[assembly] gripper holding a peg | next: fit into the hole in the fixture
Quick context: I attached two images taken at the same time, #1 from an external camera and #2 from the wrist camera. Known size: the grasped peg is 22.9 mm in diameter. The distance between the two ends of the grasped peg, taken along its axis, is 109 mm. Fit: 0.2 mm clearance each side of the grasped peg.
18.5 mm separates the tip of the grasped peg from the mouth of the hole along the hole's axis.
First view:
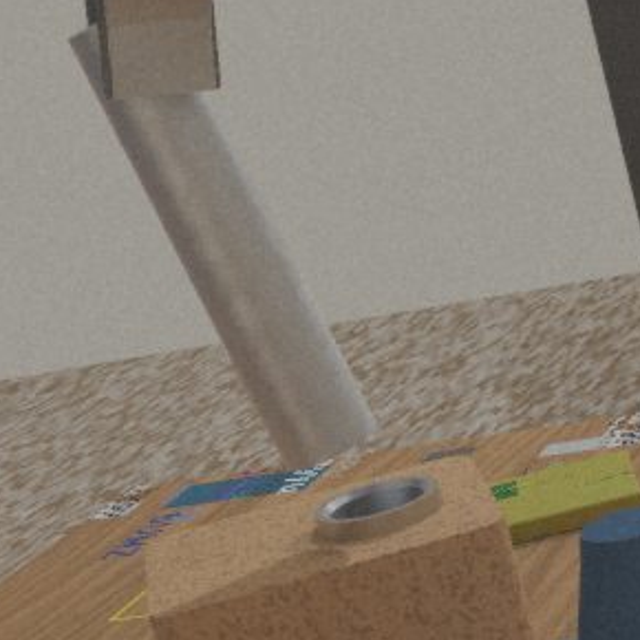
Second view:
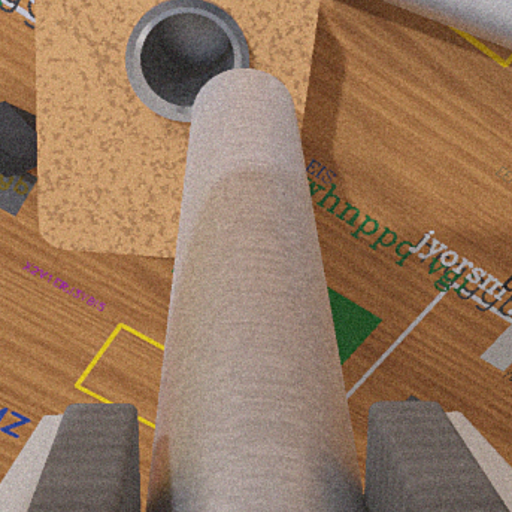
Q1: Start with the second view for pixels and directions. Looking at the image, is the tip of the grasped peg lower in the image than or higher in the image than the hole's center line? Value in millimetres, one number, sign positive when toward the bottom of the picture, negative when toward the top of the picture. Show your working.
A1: Tip at [243, 116], hole at [187, 62]
Gap along the axis ≈ 18.5 mm
Pushed straight in, it lands at [240, 95]
Its miss has a component of 32.9 px toward the bottom of the picture
Scale that way ≈ 3.98 px/mm
Offset = 32.9 / 3.98 = 8.3 mm
So: 8.3
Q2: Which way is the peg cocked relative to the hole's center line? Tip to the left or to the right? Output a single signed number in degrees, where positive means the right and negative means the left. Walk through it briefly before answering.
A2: Tip at [243, 116]
50 mm back along its center line: [247, 261]
If it were straight, that would be at [256, 208]
The difference has a component of 7.0 px to the left
At about 6.48 px/mm, that's 7.0 / 6.48 = 1.1 mm
Its rear end leans asin(1.1 / 50) = 1° that way, so its tip points to the right
So: 1
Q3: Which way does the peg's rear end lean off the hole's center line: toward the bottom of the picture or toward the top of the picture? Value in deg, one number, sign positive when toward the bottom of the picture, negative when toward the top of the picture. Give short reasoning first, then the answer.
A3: Tip at [243, 116]
50 mm back along its center line: [247, 261]
If it were straight, that would be at [256, 208]
The difference has a component of 56.2 px toward the bottom of the picture
At about 5.79 px/mm, that's 56.2 / 5.79 = 9.7 mm
Its rear end leans asin(9.7 / 50) = 11° that way, so its tip points toward the top of the picture
So: 11
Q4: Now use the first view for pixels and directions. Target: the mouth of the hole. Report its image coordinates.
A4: [375, 498]
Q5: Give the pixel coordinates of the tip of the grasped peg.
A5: [331, 446]
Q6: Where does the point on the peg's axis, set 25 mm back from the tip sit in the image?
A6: [283, 350]
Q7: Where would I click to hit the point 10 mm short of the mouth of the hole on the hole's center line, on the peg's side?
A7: [365, 459]
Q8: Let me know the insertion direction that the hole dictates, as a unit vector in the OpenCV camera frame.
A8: [0.25, 0.95, 0.21]
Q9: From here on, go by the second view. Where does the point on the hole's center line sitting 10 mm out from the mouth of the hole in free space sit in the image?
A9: [185, 70]
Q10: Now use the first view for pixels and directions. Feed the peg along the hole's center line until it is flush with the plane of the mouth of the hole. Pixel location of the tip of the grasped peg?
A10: [352, 521]
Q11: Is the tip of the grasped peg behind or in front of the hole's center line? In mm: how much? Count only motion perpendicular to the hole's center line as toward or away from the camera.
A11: In front, 14.1 mm
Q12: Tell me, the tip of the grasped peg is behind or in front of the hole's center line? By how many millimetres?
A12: In front, 14.1 mm
